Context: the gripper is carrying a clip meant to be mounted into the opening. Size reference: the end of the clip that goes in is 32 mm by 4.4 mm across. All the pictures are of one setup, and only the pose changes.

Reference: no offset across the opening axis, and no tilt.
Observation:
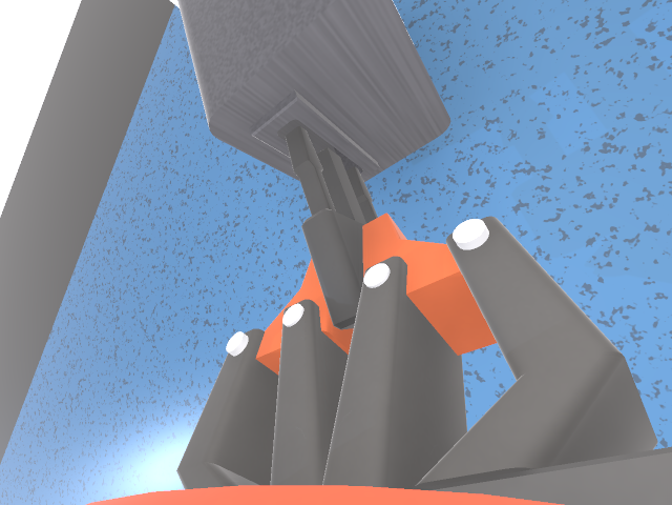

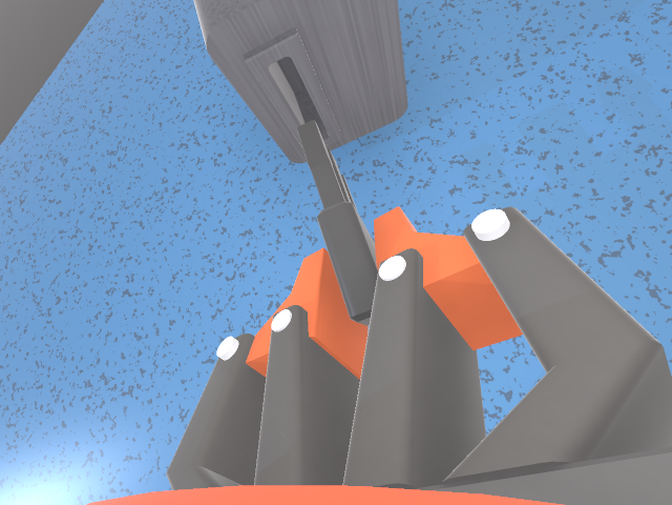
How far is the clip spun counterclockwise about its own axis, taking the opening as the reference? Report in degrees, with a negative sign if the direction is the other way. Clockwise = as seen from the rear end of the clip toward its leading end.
0
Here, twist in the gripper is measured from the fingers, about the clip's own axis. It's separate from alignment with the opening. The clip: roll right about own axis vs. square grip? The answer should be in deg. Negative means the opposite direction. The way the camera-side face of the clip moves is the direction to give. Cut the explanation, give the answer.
16
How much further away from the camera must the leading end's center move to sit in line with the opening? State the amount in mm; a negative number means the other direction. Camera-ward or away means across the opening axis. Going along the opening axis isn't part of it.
0.1
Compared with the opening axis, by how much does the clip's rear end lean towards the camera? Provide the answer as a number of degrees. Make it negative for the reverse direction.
0
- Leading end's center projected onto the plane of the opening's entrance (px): (305, 106)

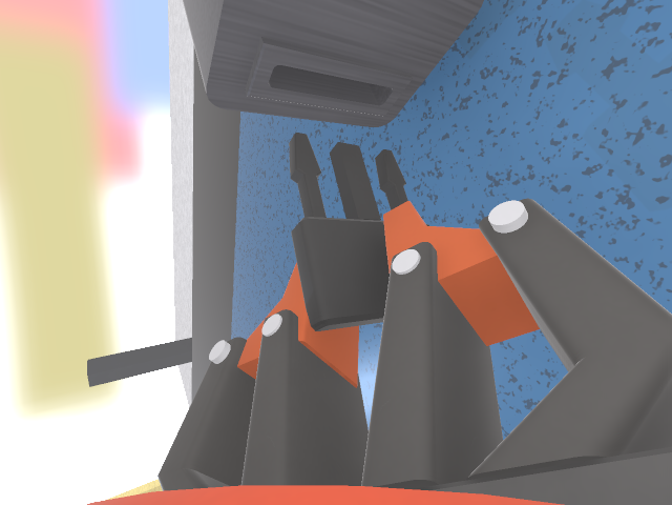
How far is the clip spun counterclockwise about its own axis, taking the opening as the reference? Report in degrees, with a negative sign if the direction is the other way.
-1
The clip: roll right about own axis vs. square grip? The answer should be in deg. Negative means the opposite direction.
-28
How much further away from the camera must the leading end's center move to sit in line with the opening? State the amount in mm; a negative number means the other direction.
-7.4
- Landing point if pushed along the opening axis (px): (330, 113)

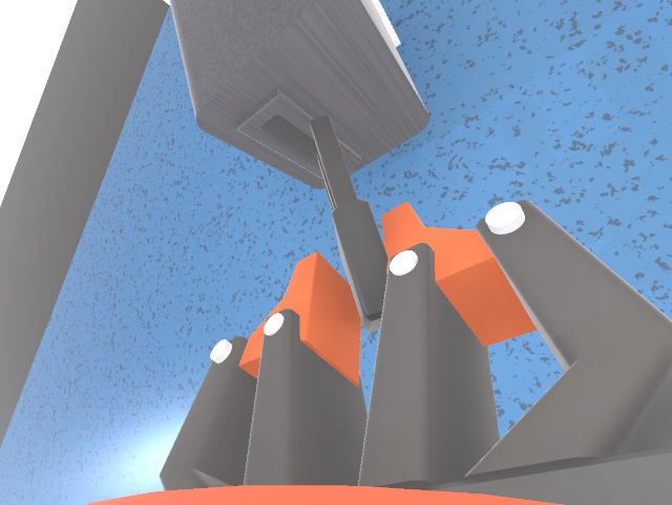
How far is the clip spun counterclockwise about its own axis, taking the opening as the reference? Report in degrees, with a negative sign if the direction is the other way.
-27
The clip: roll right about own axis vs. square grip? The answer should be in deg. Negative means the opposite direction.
27
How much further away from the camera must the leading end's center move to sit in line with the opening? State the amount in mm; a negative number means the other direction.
3.7
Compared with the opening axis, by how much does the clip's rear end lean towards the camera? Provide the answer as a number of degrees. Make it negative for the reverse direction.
-1
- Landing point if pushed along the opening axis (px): (319, 136)

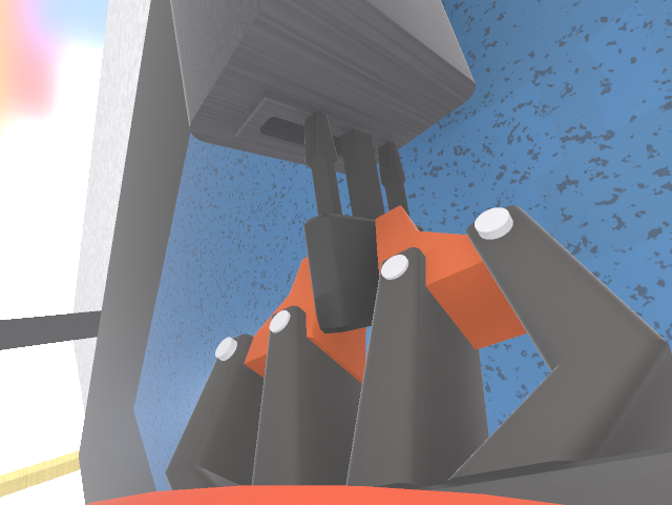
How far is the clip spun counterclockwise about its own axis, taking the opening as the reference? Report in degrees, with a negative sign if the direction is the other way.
-2
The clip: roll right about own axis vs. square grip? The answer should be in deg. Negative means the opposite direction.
-15
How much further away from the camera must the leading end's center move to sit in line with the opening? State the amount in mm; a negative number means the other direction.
0.2
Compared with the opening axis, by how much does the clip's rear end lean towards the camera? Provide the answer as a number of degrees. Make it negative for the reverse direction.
-5
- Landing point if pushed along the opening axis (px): (354, 132)

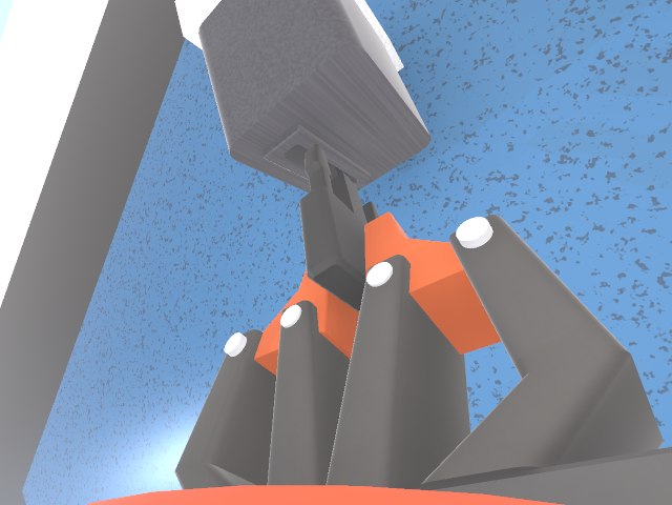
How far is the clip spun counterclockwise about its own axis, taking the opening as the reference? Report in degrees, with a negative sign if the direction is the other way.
-2
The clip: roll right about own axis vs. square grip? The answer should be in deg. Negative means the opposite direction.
-1
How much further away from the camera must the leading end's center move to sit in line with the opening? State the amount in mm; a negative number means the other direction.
3.9
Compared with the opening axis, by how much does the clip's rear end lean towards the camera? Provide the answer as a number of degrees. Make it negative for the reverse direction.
25
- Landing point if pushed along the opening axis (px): (333, 158)

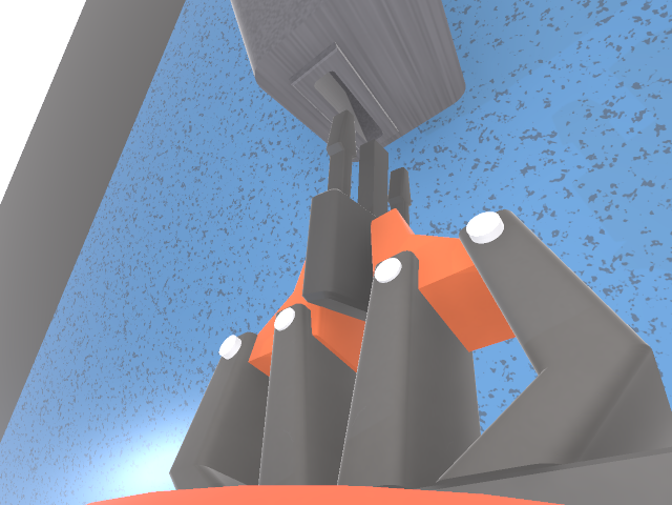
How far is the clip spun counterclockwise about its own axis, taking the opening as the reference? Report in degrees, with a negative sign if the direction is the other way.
8
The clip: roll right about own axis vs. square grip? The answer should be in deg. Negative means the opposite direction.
-4
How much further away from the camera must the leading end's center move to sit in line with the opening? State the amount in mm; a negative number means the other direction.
1.6
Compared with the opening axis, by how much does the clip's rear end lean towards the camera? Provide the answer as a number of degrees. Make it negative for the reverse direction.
9
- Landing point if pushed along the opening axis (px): (356, 106)

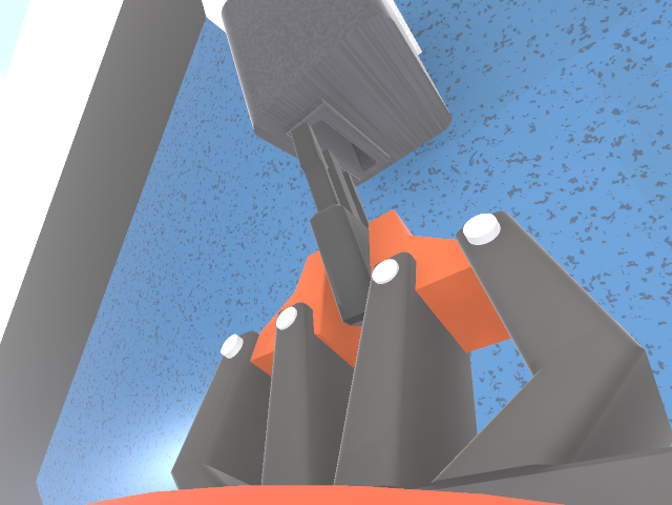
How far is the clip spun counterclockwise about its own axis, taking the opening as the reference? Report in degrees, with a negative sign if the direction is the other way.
-12
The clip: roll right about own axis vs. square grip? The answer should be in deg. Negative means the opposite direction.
9
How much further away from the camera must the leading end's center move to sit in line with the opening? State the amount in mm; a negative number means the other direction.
15.6
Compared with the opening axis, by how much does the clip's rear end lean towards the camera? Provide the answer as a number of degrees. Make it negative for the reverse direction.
-1
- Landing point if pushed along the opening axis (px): (313, 125)
